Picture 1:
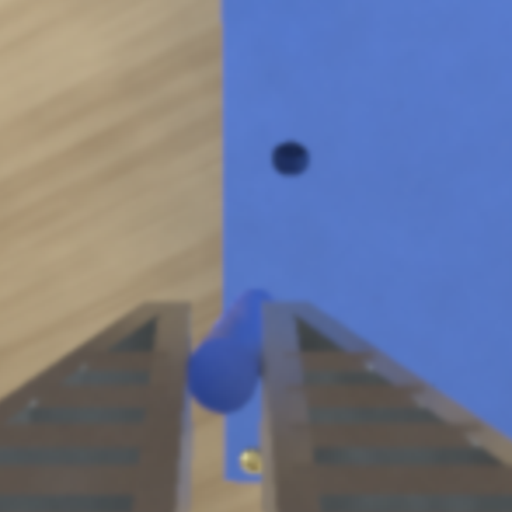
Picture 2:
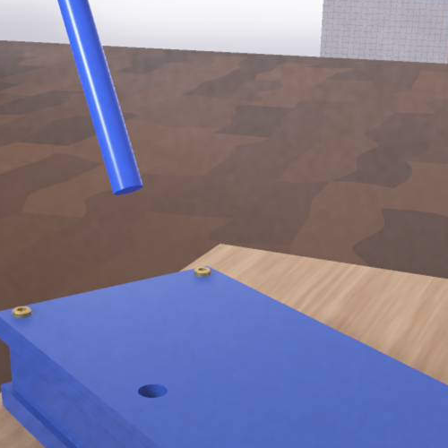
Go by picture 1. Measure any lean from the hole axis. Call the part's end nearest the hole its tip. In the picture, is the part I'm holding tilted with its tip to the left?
No

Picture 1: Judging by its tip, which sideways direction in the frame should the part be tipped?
Left

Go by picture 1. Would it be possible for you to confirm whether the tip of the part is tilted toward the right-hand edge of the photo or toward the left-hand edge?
It is tilted toward the right-hand edge.

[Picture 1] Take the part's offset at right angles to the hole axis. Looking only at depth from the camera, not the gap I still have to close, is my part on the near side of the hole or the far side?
It's on the near side.

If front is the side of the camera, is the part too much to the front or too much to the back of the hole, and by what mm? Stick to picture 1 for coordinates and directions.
Too much to the front, 1.9 mm.

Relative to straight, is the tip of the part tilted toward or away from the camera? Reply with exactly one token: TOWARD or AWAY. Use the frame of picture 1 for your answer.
AWAY

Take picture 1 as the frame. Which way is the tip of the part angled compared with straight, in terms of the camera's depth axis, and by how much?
Away from the camera, 30°

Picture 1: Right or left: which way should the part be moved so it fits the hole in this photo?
right

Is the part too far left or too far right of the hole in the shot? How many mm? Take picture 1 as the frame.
Left, 3.7 mm
